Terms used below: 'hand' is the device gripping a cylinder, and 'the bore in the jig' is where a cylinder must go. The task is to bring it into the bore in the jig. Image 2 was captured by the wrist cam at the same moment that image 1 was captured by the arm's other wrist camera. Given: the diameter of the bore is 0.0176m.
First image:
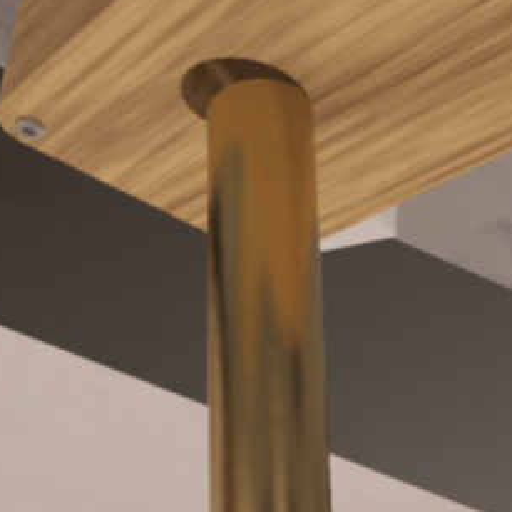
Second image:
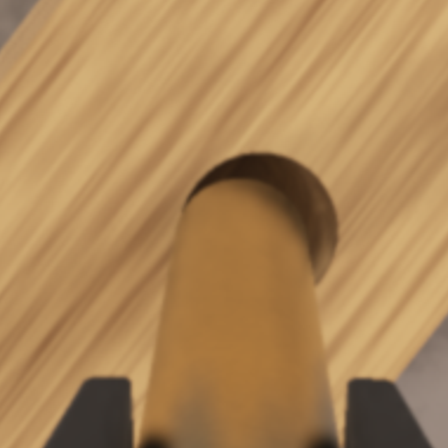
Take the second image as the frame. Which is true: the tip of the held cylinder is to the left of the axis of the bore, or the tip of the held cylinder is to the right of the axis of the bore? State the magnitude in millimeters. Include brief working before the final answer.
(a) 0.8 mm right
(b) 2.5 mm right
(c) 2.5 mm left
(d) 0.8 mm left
Leading end at (240, 244), bore at (259, 232)
Gap along the axis ≈ 2.8 mm
Pushed straight in, it lands at (236, 241)
Its miss has a component of 22.8 px to the left
Scale that way ≈ 9.11 px/mm
Offset = 22.8 / 9.11 = 2.5 mm
Answer: c

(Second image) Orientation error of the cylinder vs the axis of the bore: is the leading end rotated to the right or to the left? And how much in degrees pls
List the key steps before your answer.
Leading end at (240, 244)
50 mm back along its center line: (239, 384)
If it were straight, that would be at (341, 324)
The difference has a component of 100.2 px to the left
At about 12.48 px/mm, that's 100.2 / 12.48 = 8.0 mm
Its back end leans asin(8.0 / 50) = 9° that way, so its leading end points to the right
Answer: right, 9°

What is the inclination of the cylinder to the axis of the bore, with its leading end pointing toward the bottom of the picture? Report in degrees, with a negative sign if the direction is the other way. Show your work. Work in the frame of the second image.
Leading end at (240, 244)
50 mm back along its center line: (239, 384)
If it were straight, that would be at (341, 324)
The difference has a component of 58.3 px toward the bottom of the picture
At about 12.47 px/mm, that's 58.3 / 12.47 = 4.7 mm
Its back end leans asin(4.7 / 50) = 5° that way, so its leading end points toward the top of the picture
Answer: -5

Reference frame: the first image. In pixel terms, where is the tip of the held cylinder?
(260, 115)

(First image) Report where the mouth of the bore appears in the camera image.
(245, 98)

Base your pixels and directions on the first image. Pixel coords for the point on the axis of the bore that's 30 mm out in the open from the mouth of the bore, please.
(211, 300)

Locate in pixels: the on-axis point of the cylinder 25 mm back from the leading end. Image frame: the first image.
(264, 277)

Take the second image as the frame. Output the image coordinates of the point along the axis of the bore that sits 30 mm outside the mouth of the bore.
(314, 272)

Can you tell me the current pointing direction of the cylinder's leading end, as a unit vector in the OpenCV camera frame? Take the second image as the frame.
[-0.01, -0.25, 0.97]

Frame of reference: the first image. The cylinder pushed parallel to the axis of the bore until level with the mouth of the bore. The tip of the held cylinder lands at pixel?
(263, 97)
